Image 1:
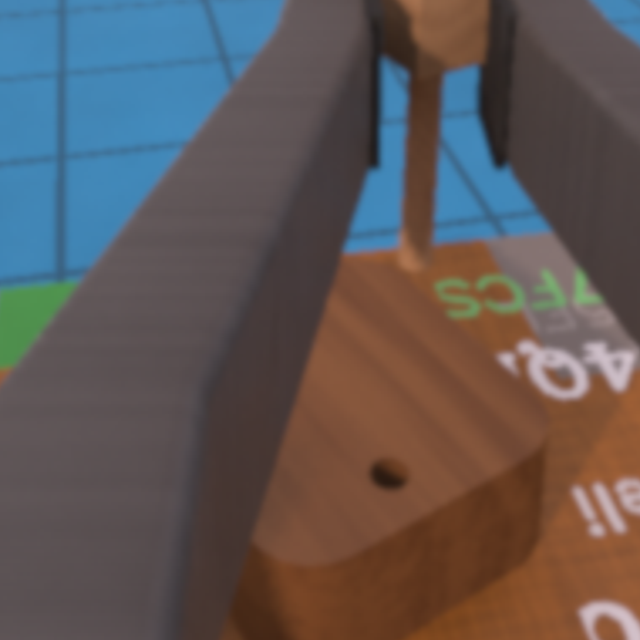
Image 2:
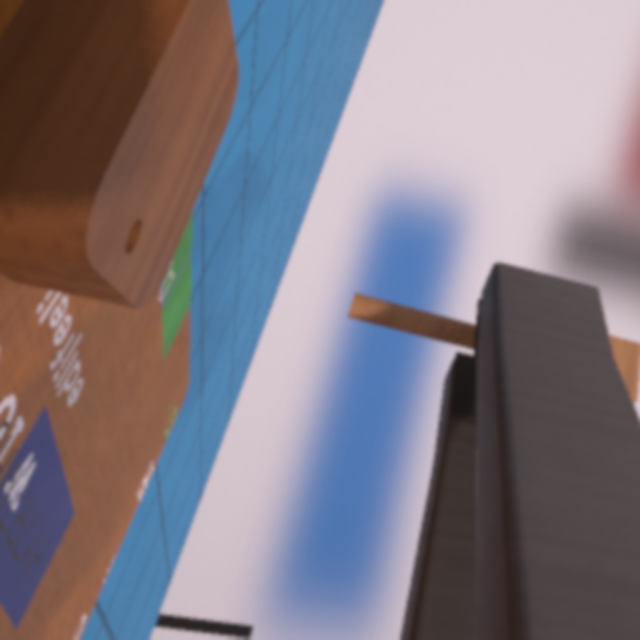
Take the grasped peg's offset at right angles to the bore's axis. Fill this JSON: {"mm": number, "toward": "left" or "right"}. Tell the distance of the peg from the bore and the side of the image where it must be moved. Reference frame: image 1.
{"mm": 2.9, "toward": "left"}

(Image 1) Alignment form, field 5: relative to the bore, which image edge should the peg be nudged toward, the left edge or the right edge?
Left edge

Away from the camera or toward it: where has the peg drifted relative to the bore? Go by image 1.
Toward it

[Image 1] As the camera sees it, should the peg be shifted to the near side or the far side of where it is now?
the far side

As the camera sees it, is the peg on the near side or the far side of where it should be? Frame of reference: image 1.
the near side

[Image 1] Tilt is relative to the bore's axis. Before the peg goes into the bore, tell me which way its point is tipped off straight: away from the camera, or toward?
Away
